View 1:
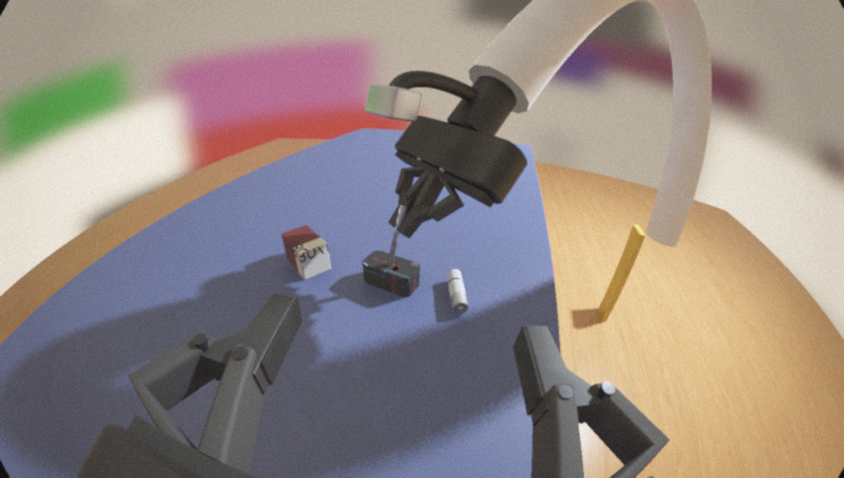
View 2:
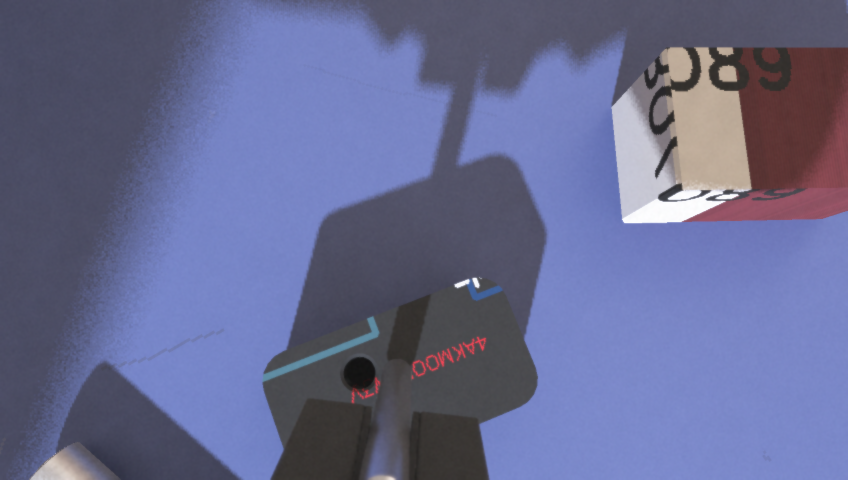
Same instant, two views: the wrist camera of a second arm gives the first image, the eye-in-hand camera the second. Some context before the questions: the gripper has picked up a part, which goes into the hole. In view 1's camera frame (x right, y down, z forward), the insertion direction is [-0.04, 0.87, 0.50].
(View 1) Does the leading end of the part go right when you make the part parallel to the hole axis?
Yes

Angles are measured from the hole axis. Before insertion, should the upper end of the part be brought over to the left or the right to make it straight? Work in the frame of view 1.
left

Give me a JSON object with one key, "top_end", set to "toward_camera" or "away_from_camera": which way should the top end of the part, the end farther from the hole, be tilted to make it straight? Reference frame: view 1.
{"top_end": "toward_camera"}

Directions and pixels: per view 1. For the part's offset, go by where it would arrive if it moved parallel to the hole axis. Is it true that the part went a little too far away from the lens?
Yes

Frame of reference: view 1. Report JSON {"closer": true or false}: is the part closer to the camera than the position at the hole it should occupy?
{"closer": false}

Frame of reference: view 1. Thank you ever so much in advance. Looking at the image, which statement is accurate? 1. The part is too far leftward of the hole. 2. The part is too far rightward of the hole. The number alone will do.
1

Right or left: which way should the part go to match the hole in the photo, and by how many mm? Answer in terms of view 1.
Right, 4.5 mm
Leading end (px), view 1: [390, 262]
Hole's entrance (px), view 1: [395, 268]
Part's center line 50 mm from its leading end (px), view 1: [401, 213]
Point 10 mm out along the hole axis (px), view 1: [395, 259]
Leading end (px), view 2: [397, 372]
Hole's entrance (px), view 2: [359, 372]
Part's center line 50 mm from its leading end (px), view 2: [384, 474]
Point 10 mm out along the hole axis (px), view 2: [357, 373]
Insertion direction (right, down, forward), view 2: [-0.07, 0.19, 0.98]
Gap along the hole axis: 0.0024 m
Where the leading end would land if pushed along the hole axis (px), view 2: [396, 372]
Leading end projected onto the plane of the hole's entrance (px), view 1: [390, 264]
